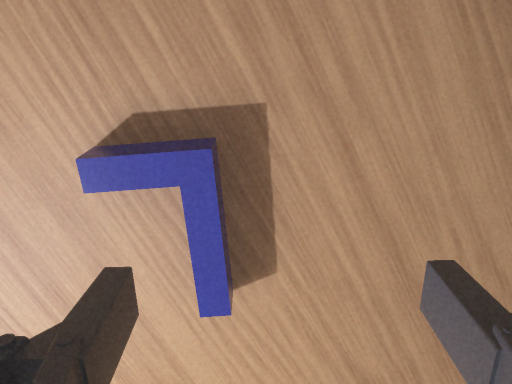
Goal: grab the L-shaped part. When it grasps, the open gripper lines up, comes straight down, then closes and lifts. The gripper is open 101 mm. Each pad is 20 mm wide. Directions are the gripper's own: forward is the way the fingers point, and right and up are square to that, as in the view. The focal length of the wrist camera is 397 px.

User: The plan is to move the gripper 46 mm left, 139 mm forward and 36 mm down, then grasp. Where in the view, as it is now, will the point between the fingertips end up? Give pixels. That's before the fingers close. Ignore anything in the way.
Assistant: (202, 218)

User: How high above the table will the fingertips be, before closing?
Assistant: 37 mm

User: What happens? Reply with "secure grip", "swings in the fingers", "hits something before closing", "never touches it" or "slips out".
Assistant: never touches it
